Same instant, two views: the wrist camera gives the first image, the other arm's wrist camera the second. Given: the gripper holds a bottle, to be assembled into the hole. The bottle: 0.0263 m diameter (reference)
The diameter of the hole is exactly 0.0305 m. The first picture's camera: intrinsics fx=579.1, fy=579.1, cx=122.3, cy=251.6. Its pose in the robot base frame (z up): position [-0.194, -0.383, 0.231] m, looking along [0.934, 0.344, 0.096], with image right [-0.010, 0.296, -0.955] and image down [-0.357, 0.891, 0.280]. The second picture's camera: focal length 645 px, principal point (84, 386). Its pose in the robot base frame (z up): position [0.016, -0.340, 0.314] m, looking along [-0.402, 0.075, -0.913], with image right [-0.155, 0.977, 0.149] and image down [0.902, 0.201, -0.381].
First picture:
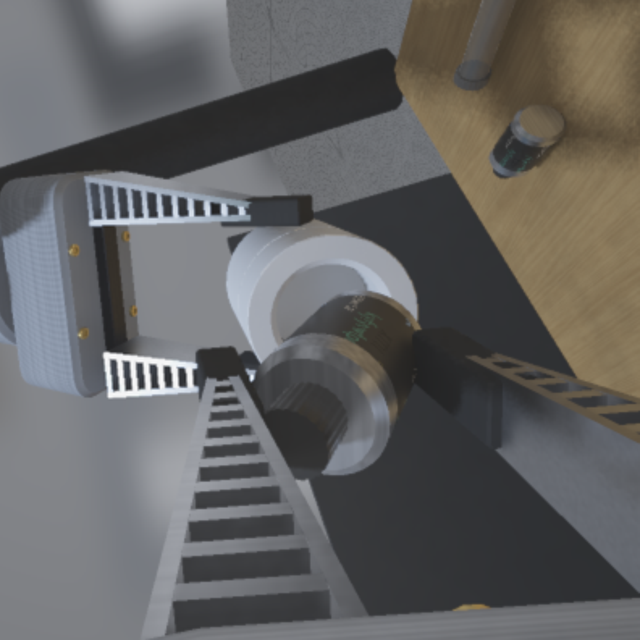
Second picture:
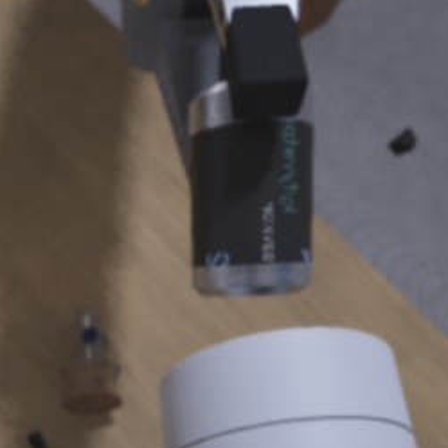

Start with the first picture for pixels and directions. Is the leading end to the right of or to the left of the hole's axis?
Right

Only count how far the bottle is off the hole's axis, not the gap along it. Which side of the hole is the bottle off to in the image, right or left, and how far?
Right, 2.1 mm

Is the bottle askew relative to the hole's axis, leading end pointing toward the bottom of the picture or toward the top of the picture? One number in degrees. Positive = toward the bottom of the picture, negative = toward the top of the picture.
-4

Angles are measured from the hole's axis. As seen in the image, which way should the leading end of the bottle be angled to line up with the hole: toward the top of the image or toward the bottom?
bottom

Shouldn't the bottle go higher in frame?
No

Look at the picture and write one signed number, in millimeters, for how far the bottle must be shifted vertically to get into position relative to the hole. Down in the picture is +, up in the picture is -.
+0.7 mm

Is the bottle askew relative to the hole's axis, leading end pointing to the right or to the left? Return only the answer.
Right
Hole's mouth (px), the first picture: (331, 317)
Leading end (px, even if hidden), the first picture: (367, 339)
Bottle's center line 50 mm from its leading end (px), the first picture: (301, 430)
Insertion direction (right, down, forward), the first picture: [0.06, -0.16, 0.98]
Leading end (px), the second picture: (250, 293)
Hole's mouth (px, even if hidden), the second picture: (270, 378)
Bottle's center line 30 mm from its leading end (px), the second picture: (250, 156)
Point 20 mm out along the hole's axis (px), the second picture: (256, 296)
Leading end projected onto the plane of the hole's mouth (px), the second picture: (265, 382)
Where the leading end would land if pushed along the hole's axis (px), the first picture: (339, 315)

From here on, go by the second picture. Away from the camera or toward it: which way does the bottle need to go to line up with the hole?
toward

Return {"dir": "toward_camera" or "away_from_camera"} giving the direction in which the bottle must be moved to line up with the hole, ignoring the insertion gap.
{"dir": "toward_camera"}
